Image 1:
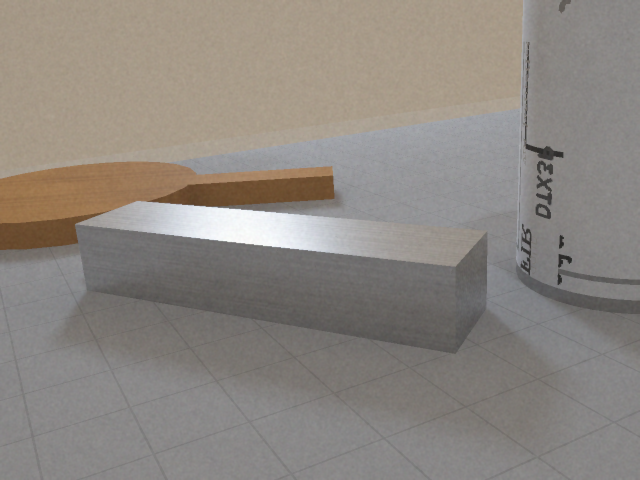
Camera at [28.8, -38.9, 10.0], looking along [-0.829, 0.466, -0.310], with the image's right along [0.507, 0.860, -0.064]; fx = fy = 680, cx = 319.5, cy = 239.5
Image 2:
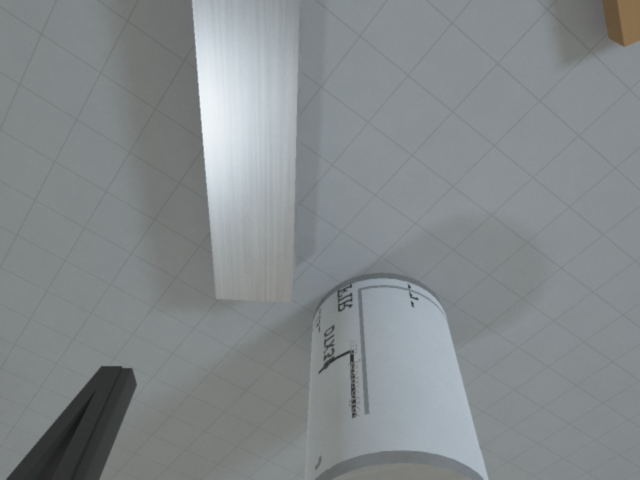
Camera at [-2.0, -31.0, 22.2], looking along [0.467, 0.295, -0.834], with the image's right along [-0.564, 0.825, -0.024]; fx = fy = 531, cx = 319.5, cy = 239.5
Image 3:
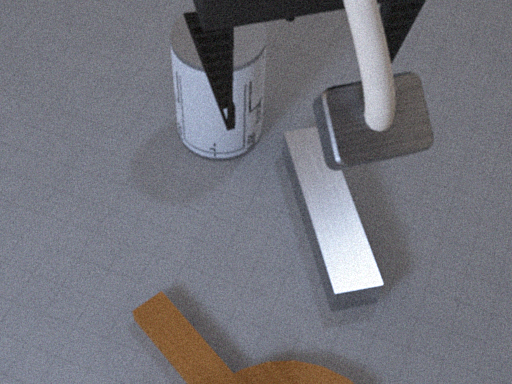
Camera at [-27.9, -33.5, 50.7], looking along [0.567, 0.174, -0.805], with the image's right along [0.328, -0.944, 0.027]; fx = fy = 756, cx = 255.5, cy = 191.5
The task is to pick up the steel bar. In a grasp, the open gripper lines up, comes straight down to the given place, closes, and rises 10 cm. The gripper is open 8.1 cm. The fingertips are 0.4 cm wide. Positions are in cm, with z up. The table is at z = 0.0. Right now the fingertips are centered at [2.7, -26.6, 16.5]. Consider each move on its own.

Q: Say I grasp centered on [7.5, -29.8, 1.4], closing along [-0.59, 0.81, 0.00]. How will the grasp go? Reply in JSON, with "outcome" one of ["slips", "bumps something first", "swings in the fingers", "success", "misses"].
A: {"outcome": "success"}

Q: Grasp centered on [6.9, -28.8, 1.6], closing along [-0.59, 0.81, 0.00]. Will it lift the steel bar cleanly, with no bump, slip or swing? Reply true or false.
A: true

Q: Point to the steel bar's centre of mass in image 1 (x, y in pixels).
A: [267, 263]

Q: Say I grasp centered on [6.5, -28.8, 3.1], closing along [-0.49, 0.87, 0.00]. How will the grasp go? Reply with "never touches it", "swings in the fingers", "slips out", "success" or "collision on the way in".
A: never touches it

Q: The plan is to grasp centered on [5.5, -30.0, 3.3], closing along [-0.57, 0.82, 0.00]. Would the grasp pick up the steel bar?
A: No

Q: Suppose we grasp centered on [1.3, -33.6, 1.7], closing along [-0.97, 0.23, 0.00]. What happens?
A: It slips out as the fingers close.

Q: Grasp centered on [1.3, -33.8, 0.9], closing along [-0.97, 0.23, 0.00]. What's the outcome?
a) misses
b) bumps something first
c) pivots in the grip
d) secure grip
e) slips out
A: e

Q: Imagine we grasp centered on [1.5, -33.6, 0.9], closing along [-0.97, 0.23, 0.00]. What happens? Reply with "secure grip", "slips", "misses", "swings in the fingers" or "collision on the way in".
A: slips

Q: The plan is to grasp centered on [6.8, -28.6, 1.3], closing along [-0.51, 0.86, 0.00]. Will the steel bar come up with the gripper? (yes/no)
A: yes

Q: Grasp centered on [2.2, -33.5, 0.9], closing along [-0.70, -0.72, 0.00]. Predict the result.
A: A finger hits the steel bar on the way in.

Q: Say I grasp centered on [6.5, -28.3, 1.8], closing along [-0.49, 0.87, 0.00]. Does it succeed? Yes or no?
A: Yes

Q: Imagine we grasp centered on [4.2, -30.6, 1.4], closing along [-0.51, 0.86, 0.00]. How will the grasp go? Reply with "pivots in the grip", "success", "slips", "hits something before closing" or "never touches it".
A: pivots in the grip

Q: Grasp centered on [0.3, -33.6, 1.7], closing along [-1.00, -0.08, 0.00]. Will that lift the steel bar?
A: No.

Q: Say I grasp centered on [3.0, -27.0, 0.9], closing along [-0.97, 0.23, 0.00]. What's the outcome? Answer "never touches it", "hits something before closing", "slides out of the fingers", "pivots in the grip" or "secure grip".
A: hits something before closing
